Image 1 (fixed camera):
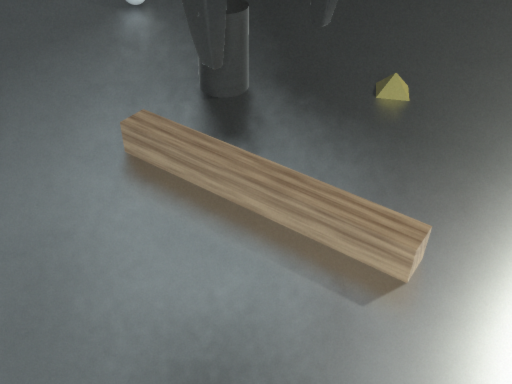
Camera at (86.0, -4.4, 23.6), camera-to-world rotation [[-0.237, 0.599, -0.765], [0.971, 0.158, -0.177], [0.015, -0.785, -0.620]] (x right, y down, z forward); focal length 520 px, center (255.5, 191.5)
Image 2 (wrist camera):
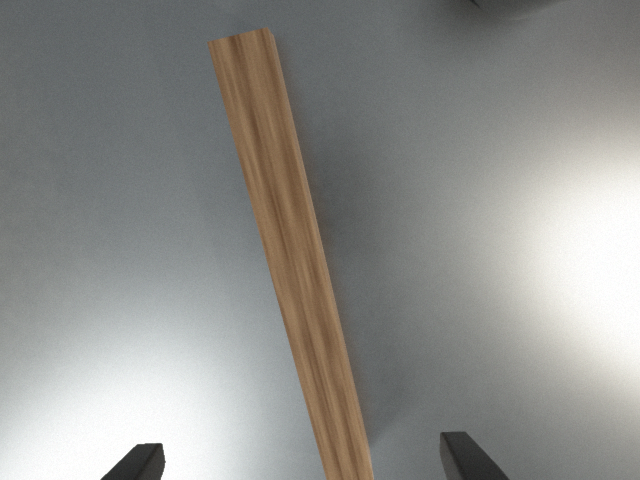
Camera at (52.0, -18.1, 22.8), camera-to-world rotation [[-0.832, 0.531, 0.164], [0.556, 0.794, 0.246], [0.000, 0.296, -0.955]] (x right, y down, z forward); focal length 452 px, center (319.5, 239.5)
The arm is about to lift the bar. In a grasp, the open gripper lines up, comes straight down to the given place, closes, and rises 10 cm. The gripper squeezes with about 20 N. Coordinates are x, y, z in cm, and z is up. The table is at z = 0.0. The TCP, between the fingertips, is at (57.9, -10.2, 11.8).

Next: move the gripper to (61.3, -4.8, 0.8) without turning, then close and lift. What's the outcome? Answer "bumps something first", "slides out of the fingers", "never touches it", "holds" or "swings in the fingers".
holds

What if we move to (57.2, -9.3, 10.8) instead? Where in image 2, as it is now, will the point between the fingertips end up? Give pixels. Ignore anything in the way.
(339, 434)

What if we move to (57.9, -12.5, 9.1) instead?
(267, 346)

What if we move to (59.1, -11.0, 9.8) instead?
(263, 405)
